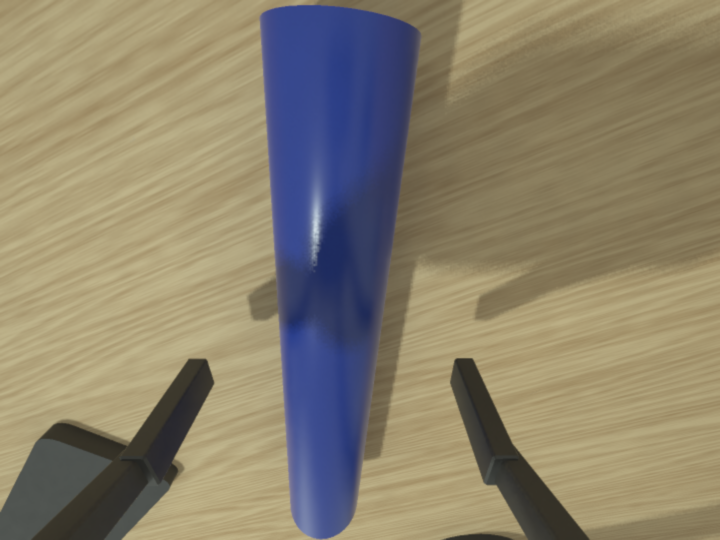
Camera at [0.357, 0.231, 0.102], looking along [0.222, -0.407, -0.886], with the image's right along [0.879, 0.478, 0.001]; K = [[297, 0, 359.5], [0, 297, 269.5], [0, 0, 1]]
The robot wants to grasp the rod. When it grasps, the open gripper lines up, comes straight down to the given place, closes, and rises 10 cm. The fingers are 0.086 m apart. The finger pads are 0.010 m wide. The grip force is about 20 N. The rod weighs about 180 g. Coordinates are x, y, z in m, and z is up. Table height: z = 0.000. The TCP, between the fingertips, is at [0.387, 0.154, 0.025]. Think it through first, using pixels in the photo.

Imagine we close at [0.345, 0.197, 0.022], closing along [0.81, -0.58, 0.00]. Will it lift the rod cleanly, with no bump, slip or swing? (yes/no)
Open fingertips: [152, 36] and [337, 322]
Their height above the table: 0.022 m
Way in: a finger hits the rod at [326, 355].
Answer: no
